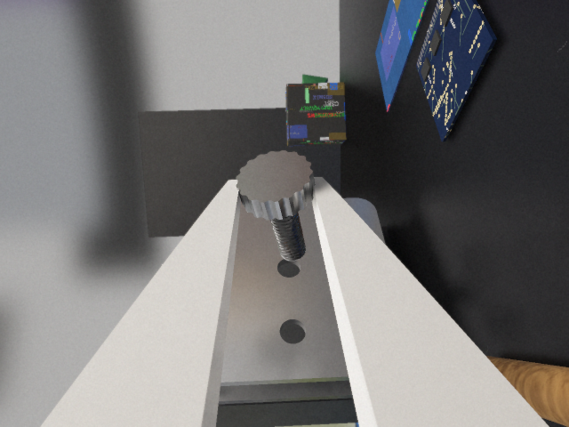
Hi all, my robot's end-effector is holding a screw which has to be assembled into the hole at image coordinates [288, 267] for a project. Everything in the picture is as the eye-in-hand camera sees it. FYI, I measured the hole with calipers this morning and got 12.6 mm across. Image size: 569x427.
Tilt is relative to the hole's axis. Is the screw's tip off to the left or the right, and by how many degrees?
The right, 10°
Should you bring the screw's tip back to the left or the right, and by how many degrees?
The left, 10°
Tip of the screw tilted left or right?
Right
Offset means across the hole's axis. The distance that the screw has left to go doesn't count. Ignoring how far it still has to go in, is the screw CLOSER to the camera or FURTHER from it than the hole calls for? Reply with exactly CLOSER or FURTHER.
CLOSER
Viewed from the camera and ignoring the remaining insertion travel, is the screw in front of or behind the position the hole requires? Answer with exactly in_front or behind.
in_front
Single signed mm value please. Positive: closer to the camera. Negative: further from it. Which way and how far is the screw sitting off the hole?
15.9
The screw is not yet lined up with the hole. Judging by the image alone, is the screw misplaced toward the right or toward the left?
Toward the right
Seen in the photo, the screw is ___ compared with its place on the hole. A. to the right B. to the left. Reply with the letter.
A
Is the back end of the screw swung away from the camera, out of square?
Yes
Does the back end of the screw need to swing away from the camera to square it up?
No
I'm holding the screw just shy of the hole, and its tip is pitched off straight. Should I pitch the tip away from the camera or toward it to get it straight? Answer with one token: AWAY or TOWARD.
AWAY
